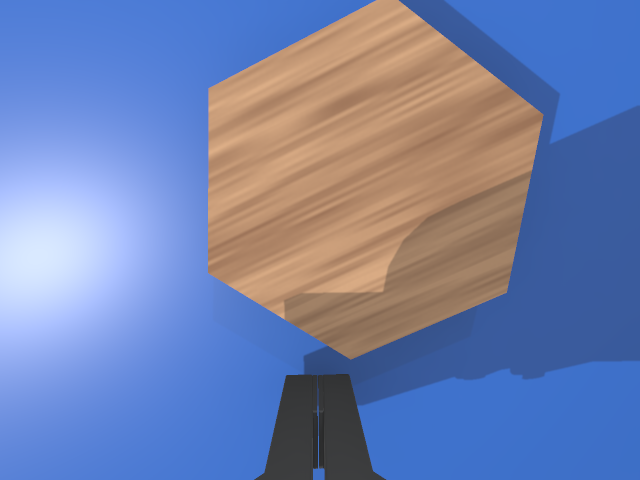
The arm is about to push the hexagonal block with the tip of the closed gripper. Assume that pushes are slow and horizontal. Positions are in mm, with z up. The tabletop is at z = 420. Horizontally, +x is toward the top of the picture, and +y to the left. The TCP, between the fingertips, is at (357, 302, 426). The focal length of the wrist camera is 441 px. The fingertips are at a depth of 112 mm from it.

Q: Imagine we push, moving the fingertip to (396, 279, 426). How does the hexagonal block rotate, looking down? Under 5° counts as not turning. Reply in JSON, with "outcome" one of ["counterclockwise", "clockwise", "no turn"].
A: {"outcome": "counterclockwise"}
